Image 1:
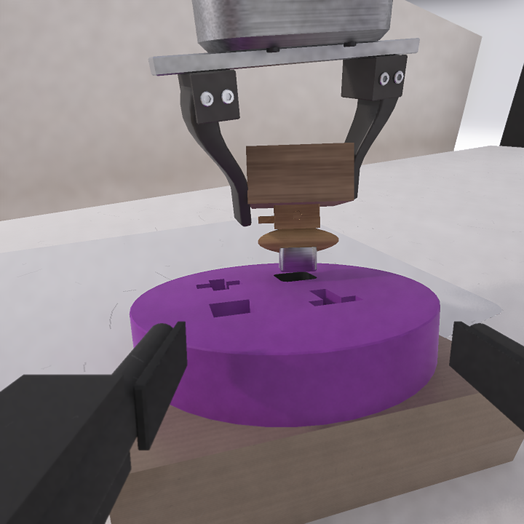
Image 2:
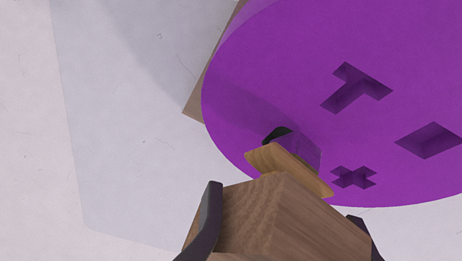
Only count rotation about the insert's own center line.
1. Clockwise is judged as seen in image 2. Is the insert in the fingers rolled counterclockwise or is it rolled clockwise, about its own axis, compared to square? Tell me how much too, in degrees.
clockwise, 20°
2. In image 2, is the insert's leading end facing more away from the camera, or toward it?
away
